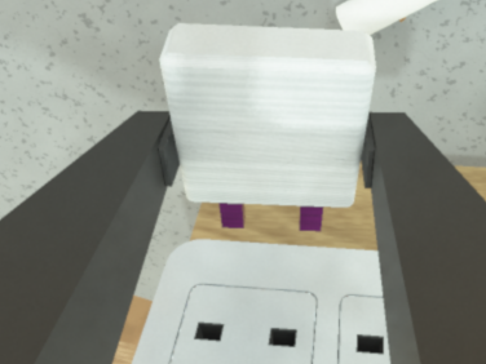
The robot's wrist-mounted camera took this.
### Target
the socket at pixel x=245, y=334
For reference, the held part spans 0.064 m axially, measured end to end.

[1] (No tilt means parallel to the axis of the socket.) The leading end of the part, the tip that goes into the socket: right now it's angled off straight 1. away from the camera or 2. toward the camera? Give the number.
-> 1
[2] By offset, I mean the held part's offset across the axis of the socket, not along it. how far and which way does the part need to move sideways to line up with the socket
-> 10.8 mm left
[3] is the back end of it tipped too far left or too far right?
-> right
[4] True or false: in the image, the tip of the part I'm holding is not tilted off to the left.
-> False
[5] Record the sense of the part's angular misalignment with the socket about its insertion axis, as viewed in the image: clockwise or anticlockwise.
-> anticlockwise
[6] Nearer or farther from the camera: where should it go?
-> nearer
